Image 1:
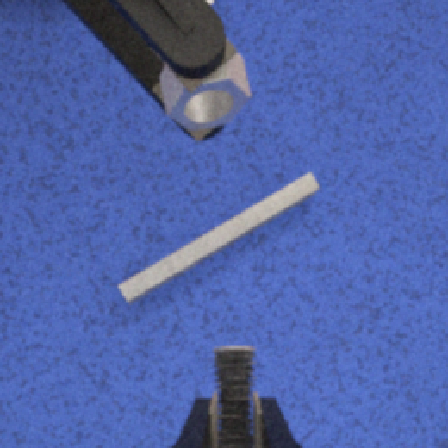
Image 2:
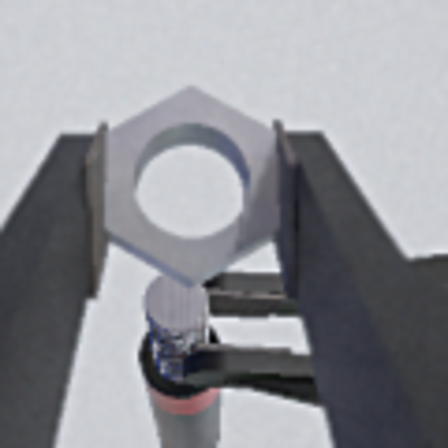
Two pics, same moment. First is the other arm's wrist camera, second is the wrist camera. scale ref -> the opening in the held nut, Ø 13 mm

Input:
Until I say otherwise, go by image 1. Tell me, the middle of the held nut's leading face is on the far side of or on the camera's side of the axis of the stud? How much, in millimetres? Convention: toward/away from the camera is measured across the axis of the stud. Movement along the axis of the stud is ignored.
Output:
Camera's side, 3 mm
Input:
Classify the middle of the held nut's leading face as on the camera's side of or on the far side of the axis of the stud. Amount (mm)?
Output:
Camera's side, 3 mm
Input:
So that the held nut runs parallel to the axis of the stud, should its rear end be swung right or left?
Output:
Right
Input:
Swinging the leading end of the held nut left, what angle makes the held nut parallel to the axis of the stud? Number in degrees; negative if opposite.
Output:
11
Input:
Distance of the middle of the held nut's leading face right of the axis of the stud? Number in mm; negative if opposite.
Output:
-6
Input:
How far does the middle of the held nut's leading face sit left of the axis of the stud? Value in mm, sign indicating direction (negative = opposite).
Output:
6
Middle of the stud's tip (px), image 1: (234, 348)
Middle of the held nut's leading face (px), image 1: (209, 107)
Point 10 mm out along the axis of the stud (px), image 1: (233, 310)
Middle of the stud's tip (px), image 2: (175, 300)
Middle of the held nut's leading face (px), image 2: (189, 197)
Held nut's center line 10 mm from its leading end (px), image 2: (191, 179)
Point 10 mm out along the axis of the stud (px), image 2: (173, 283)
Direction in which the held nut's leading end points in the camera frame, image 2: [0.02, 0.28, 0.96]
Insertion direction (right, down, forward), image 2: [0.05, 0.46, 0.89]
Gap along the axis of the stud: 62 mm
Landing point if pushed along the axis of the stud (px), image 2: (195, 332)
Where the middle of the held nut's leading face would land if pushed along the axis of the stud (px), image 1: (211, 347)
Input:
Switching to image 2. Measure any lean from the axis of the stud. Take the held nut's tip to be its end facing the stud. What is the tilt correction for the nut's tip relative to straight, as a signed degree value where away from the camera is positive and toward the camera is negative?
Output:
-11°
